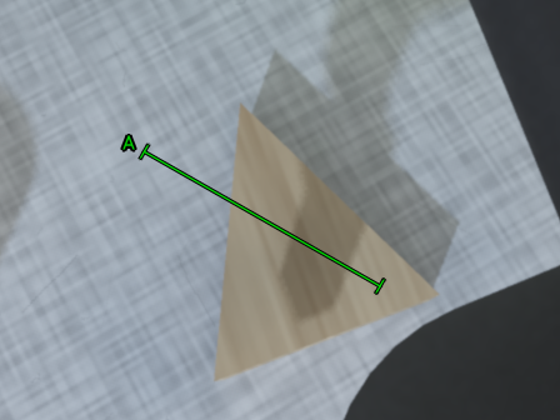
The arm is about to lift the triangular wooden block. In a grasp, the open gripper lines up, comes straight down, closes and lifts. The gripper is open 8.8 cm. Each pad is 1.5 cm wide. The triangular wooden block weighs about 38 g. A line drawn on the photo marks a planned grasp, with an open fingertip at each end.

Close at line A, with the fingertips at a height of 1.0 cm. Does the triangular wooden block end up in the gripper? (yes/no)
no
